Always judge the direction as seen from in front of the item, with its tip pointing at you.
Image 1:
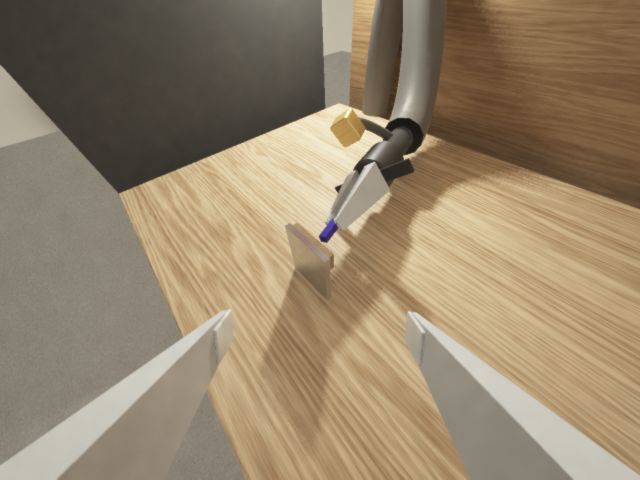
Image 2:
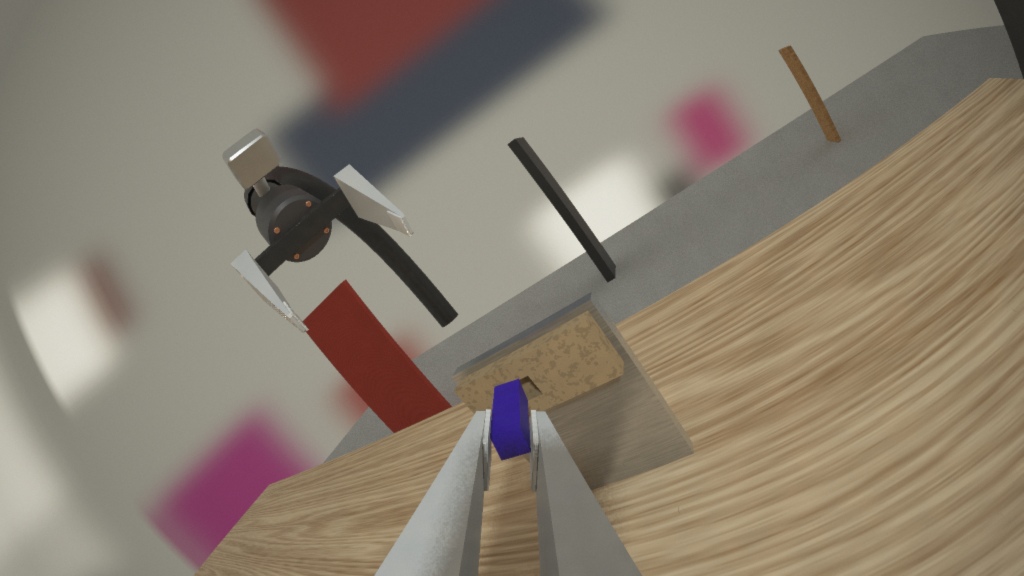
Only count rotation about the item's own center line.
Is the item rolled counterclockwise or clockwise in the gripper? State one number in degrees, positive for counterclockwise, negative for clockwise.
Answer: -21
